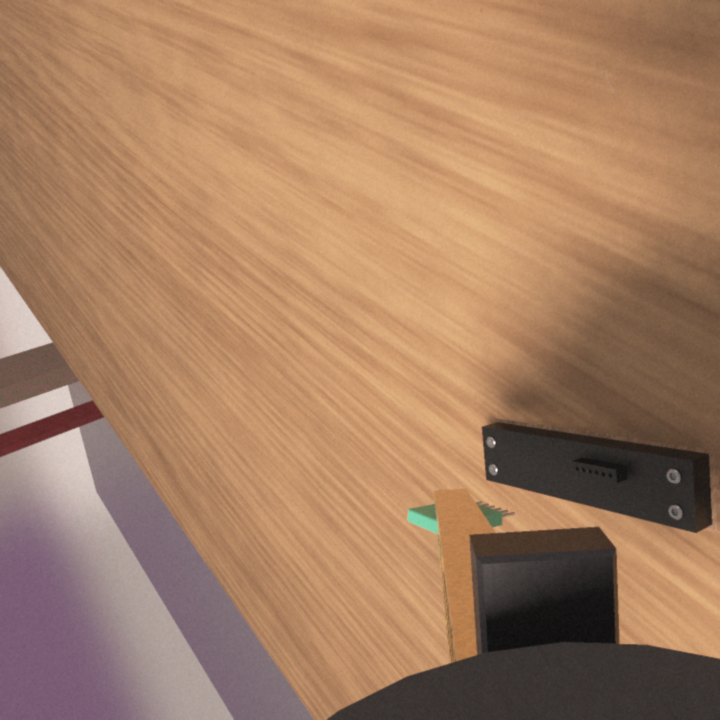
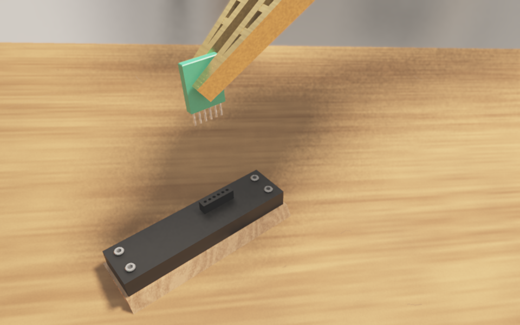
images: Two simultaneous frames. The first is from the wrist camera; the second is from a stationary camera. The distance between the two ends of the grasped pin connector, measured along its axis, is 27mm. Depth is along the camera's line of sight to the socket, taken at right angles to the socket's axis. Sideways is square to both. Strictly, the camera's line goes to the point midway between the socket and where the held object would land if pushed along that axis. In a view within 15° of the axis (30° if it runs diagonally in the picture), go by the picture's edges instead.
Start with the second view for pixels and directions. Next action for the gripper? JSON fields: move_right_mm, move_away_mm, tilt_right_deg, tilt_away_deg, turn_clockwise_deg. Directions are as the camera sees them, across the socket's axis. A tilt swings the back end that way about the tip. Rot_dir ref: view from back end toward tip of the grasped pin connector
{"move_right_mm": 0.0, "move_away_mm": 0.0, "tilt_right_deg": 3, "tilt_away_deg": -6, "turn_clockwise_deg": -2}
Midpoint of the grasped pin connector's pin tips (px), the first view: [497, 508]
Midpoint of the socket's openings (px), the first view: [592, 472]
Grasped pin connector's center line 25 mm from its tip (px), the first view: [430, 522]
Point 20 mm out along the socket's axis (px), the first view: [551, 487]
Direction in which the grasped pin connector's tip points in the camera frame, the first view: [0.83, -0.03, 0.56]
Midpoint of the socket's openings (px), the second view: [216, 195]
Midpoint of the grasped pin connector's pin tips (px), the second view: [208, 119]
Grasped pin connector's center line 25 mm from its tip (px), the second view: [199, 62]
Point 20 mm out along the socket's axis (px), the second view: [213, 163]
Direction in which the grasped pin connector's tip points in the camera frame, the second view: [0.08, 0.82, 0.56]
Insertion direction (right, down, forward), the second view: [0.01, 0.77, 0.64]
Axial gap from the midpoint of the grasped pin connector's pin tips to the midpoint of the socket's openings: 43.6 mm
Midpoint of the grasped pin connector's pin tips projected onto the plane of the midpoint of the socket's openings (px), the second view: [216, 195]
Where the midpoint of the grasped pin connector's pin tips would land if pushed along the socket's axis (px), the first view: [592, 472]
